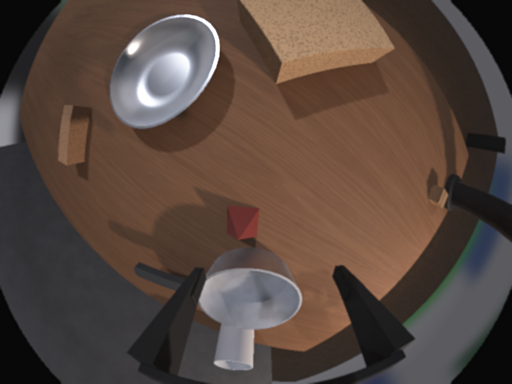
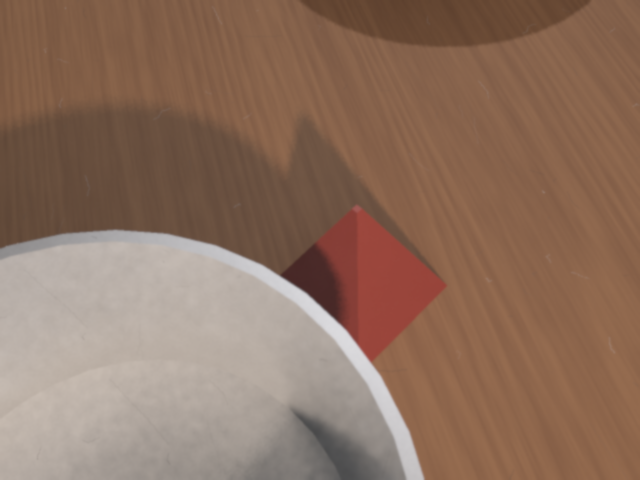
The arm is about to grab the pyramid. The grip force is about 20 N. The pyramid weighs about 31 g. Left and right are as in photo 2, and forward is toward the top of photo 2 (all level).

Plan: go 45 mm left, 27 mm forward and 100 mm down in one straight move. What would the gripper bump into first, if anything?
Nothing
